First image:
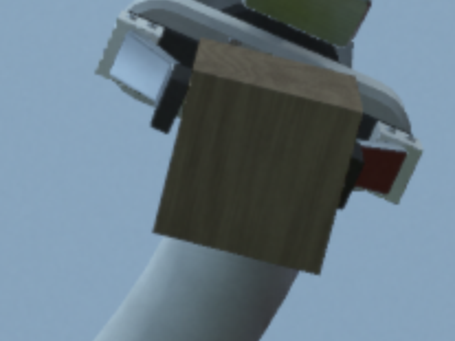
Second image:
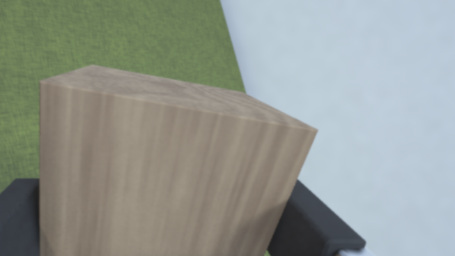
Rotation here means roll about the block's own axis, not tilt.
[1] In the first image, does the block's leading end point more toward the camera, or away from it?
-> toward
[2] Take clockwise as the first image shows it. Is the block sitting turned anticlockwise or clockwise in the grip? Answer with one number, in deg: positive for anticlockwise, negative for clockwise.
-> 10
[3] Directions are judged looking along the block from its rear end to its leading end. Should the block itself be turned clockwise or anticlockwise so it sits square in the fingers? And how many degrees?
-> anticlockwise, 10 degrees
